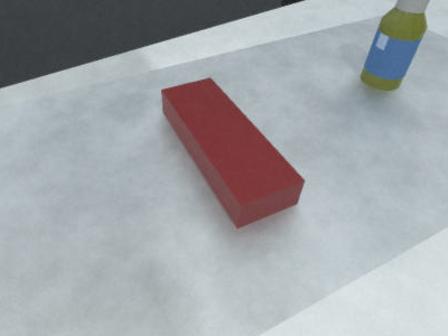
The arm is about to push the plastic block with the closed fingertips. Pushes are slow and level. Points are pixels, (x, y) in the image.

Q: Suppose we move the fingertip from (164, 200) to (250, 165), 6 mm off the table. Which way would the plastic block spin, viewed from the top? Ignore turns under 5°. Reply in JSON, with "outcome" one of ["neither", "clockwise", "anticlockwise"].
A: {"outcome": "anticlockwise"}
